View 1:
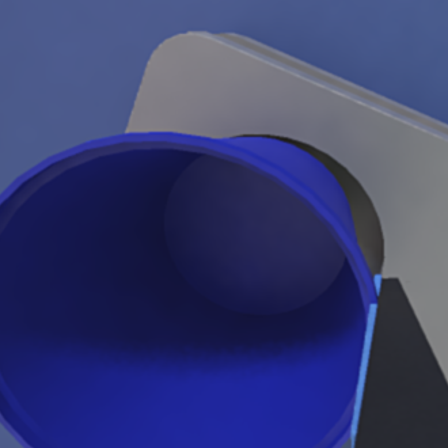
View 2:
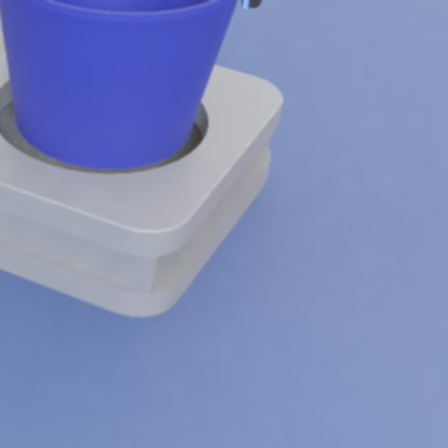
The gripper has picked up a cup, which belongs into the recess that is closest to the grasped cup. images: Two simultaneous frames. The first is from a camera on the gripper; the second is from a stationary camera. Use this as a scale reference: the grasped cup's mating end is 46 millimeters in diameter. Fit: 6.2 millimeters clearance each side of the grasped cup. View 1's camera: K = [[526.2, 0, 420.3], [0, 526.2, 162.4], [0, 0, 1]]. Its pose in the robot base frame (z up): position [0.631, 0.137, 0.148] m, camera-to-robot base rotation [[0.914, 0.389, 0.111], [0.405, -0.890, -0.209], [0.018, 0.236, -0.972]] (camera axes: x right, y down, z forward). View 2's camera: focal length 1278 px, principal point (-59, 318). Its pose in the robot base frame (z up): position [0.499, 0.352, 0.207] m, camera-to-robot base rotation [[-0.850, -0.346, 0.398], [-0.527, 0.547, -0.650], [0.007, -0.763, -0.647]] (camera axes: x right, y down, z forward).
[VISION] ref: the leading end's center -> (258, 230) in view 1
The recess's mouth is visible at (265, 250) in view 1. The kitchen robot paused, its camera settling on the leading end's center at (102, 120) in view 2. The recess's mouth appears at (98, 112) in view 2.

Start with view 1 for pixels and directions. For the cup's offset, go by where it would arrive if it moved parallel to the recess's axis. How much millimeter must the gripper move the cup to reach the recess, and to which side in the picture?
1.1 mm to the right

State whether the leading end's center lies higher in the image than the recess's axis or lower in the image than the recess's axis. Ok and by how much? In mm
5.8 mm higher

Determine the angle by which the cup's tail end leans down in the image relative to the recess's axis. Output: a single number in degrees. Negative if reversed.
0

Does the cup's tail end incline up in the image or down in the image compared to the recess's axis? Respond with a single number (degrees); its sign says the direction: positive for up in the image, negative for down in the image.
0
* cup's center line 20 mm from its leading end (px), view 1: (231, 265)
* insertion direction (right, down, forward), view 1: [-0.02, -0.24, 0.97]
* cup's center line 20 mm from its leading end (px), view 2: (109, 53)
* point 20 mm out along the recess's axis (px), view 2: (105, 45)
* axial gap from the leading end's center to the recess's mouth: 1.2 mm
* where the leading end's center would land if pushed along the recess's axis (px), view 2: (102, 124)
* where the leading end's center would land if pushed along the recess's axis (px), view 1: (259, 228)
